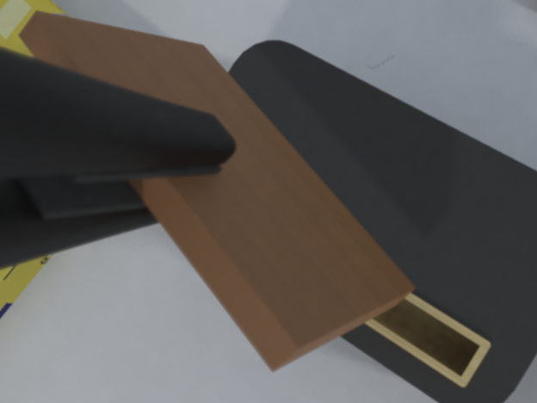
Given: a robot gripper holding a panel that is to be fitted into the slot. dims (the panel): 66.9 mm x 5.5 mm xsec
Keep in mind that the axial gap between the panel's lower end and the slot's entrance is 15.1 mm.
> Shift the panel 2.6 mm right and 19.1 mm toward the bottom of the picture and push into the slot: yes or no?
No. Swing the panel's rear end 13° right and 11° toward the top of the picture, pivoting on its leading end. Roll it 18° counterclockwise, as seen from its rear end. Then make that move, and slide it straight in.
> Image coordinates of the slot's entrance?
(323, 266)
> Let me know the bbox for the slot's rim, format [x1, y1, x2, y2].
[188, 172, 480, 376]
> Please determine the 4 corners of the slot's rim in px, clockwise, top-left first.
(205, 172), (480, 345), (461, 376), (188, 199)
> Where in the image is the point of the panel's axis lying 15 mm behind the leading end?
(259, 168)
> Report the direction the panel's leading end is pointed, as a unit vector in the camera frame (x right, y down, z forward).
[0.53, 0.00, 0.85]
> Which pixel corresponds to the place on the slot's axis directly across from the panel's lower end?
(309, 260)
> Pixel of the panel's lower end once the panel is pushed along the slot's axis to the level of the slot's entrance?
(307, 179)
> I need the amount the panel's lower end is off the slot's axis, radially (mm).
19.3
